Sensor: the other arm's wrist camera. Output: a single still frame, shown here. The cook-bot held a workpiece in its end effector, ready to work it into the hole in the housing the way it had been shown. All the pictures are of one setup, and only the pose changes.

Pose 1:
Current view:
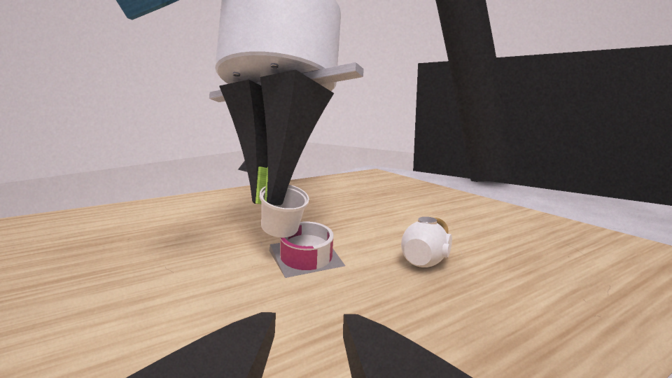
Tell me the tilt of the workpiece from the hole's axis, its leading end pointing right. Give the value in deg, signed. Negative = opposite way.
-8
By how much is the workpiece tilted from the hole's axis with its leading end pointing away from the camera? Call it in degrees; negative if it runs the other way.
6
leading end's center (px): (279, 226)
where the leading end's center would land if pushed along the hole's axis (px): (279, 229)

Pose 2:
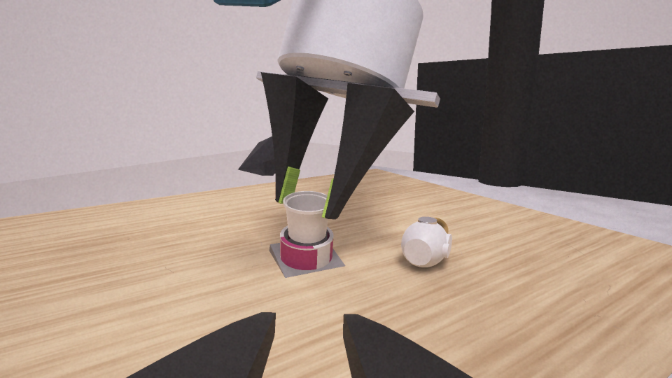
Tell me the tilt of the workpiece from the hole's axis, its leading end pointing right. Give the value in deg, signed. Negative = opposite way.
0
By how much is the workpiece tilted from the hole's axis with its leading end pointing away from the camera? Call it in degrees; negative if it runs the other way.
0
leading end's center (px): (307, 233)
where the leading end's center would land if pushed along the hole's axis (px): (307, 233)

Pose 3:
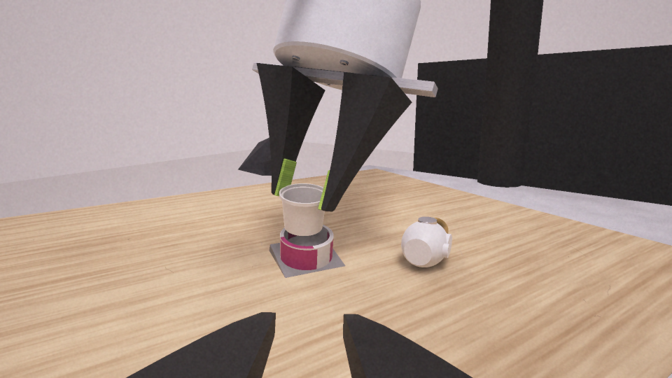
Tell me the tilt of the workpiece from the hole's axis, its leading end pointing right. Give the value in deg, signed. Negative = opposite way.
0
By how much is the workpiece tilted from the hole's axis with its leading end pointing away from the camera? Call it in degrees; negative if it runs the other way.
0
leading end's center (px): (303, 226)
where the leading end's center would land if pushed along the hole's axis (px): (303, 233)

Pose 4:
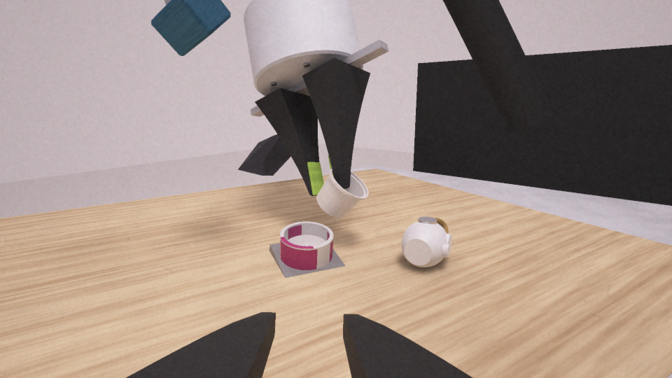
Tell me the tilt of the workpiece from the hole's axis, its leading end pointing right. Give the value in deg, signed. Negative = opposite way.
-30
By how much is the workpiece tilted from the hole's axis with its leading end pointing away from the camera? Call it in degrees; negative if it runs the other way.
11
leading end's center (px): (331, 205)
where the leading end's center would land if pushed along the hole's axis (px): (330, 217)

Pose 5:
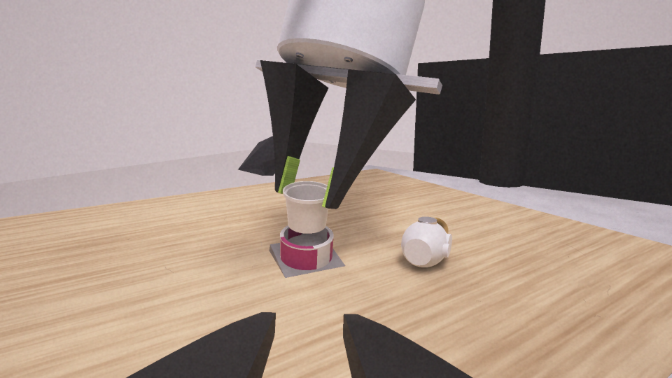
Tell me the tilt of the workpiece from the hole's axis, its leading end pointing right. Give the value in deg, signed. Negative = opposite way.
0
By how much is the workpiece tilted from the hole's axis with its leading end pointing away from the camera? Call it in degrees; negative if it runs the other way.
0
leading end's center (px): (307, 224)
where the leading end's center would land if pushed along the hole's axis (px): (306, 233)

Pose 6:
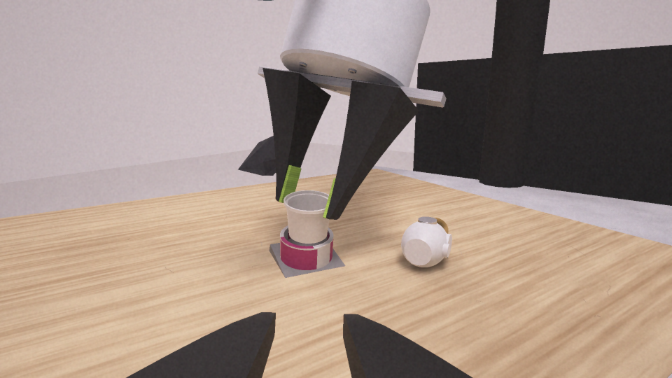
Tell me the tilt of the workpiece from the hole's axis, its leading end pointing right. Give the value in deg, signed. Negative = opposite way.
0
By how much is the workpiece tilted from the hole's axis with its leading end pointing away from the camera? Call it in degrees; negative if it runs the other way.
0
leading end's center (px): (308, 233)
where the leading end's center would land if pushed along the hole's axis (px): (308, 236)

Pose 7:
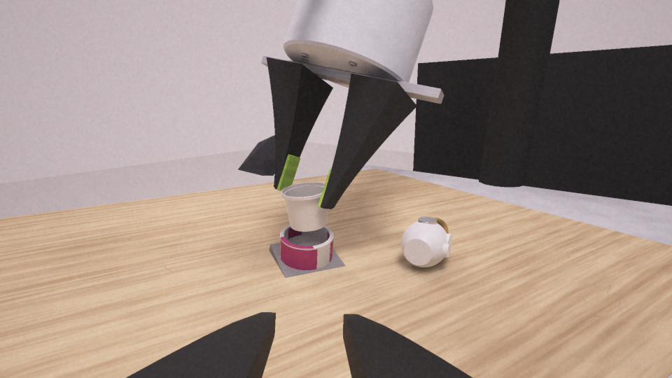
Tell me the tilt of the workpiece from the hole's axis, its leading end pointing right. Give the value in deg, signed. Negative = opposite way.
7
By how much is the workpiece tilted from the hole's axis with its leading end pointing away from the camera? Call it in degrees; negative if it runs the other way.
-5
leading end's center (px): (309, 223)
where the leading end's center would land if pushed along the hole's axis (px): (309, 232)

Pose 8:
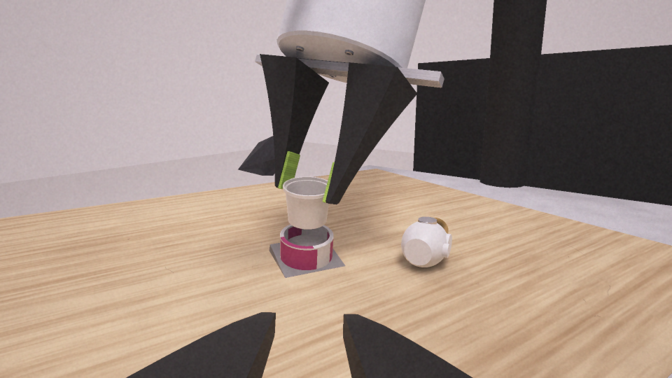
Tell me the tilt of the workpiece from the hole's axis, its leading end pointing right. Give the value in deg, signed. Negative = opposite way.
0
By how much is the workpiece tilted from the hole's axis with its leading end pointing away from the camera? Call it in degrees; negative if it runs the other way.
0
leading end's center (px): (307, 219)
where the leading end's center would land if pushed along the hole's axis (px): (307, 234)
